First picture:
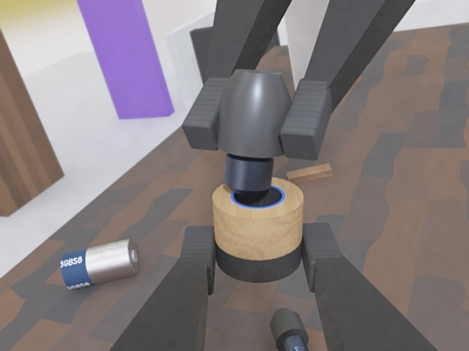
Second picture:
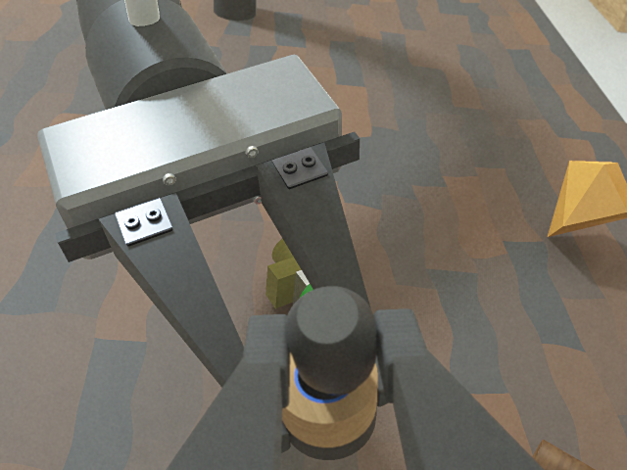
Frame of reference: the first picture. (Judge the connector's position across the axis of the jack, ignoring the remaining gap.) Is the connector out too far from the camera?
Yes
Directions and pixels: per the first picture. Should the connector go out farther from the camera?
No
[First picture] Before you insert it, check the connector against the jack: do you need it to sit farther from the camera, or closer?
Closer
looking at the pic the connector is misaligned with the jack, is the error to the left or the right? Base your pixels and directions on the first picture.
to the left
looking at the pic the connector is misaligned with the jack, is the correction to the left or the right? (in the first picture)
to the right
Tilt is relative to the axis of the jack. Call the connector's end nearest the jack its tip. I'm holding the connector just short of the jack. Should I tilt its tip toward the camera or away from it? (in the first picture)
Away from the camera.
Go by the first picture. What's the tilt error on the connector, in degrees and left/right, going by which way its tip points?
6.6° left
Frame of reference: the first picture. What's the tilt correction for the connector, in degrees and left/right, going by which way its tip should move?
6.6° right
